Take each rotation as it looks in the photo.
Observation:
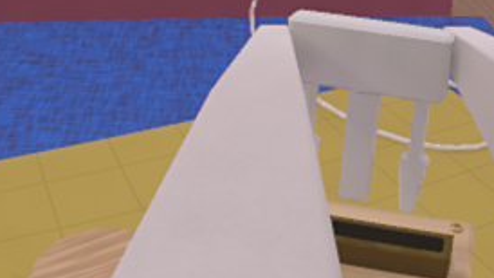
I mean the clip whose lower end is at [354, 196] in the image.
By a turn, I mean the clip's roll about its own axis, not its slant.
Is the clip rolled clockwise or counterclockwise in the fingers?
Clockwise
